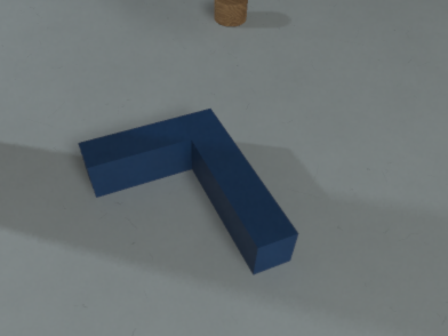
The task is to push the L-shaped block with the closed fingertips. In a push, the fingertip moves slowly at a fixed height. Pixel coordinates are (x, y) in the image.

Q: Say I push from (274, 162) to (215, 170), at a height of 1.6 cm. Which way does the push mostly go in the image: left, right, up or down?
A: left

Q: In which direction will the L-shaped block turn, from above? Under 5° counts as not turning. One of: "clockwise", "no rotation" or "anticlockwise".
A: no rotation
